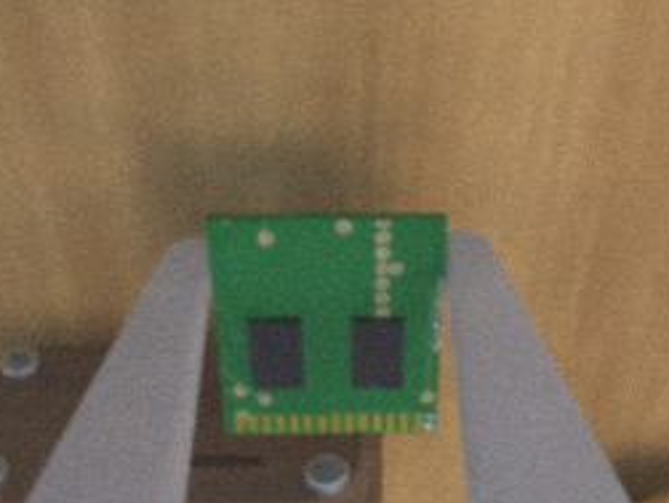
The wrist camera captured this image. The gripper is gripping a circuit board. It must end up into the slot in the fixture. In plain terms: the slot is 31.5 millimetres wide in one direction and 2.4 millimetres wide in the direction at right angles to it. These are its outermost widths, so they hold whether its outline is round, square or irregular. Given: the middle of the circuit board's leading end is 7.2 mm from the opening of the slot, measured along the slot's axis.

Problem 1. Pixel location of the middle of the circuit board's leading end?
[331, 430]
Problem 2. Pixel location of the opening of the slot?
[157, 460]
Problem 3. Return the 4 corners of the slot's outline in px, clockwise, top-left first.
[57, 454], [261, 454], [260, 467], [53, 467]
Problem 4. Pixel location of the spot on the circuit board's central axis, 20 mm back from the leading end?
[329, 326]
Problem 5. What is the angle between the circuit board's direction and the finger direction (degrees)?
91 degrees
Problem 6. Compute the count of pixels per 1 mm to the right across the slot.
6.7
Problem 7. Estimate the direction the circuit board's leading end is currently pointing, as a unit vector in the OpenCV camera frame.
[0.00, 0.78, 0.63]
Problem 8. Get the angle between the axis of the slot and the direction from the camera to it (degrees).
40 degrees
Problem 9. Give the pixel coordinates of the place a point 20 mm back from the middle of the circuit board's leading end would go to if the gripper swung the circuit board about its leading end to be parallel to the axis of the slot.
[325, 334]
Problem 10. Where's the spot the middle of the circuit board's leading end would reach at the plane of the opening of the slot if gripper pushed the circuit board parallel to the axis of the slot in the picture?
[333, 460]
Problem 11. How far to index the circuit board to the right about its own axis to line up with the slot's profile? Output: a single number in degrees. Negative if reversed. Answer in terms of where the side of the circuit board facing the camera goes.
-2
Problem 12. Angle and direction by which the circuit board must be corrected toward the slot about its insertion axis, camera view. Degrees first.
2° clockwise
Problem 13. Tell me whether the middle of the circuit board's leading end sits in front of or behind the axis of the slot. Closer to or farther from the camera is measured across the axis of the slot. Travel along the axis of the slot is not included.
In front
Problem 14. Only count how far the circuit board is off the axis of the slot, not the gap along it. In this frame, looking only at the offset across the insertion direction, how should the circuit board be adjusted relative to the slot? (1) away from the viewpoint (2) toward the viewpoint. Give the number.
1
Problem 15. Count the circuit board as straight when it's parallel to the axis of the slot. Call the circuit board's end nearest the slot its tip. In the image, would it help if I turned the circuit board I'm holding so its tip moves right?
Yes
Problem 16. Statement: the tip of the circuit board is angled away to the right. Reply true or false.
false
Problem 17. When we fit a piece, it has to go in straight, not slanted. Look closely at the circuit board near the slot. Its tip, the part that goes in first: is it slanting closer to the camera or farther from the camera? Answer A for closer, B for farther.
A
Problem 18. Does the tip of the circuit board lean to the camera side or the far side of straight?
It leans to the camera side, by 4°.
